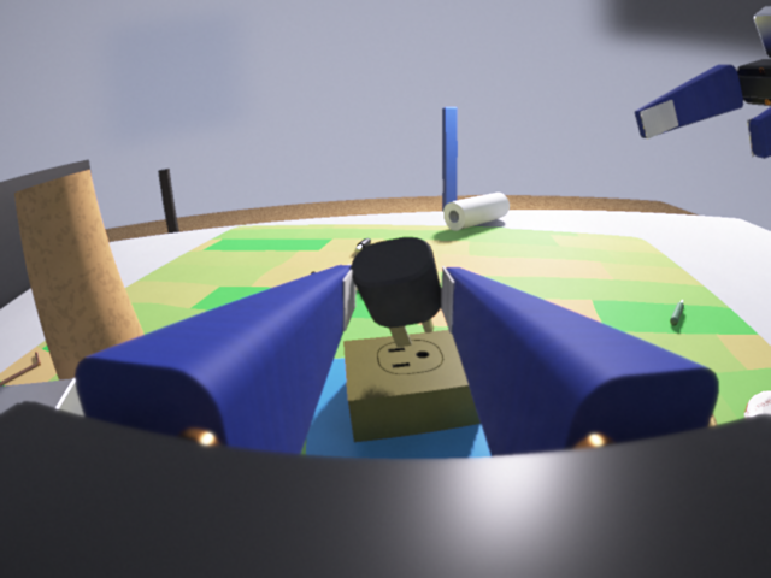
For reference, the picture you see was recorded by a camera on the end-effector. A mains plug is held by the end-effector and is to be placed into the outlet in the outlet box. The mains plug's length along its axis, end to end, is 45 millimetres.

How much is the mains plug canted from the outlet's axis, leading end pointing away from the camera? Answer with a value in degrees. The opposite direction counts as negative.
25
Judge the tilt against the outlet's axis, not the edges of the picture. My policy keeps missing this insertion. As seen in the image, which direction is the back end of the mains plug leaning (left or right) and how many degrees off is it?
Left, 11 degrees
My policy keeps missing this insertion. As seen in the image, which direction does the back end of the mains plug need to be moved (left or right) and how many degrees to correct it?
Right, 11 degrees
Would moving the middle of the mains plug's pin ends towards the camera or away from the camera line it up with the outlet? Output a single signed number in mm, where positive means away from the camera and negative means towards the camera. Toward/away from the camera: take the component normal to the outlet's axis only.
1.5
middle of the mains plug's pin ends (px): (415, 331)
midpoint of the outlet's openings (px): (409, 356)
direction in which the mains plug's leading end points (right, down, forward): [0.22, 0.64, 0.74]
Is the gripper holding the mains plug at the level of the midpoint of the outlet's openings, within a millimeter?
no
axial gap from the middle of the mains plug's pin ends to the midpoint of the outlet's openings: 13.8 mm
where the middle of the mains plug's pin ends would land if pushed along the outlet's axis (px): (415, 357)
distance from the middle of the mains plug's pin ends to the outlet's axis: 3.1 mm
